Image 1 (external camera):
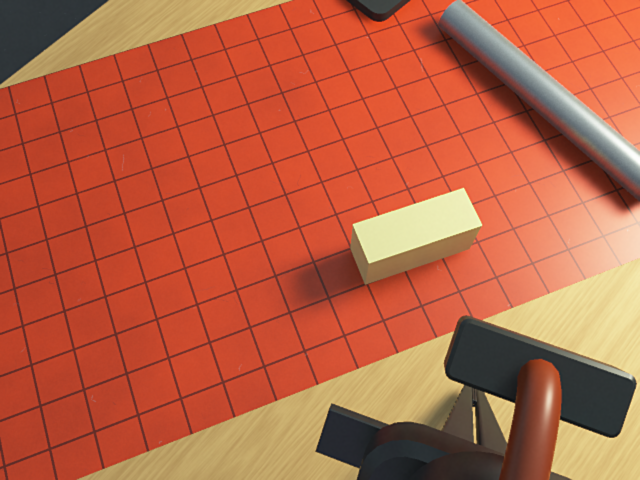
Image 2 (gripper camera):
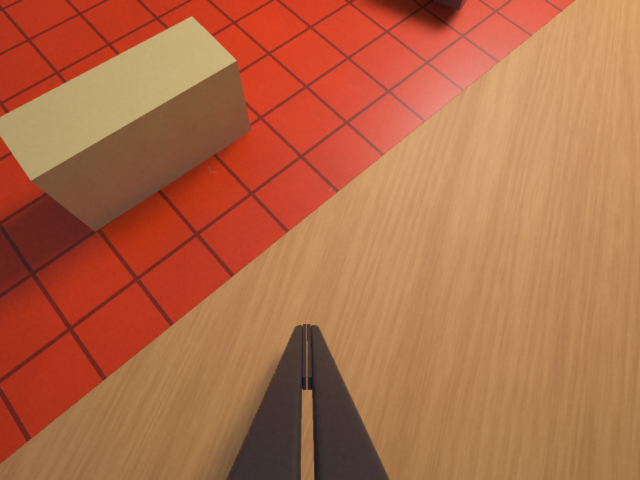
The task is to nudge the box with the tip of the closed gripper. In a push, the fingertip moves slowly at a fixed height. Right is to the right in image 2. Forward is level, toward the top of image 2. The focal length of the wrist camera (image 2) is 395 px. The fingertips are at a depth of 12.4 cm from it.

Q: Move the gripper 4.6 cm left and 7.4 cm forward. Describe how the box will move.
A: It slides, and turns counterclockwise by about 15° (seen from above).

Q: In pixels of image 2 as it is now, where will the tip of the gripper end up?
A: (188, 132)

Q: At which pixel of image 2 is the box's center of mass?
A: (142, 126)

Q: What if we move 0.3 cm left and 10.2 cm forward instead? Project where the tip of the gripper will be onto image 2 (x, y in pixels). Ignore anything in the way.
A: (302, 78)
